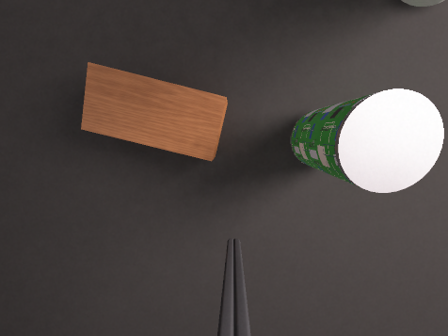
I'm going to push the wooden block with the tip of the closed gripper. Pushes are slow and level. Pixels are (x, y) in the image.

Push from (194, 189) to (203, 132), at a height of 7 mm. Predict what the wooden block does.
It slides, and turns counterclockwise by about 15° (seen from above).
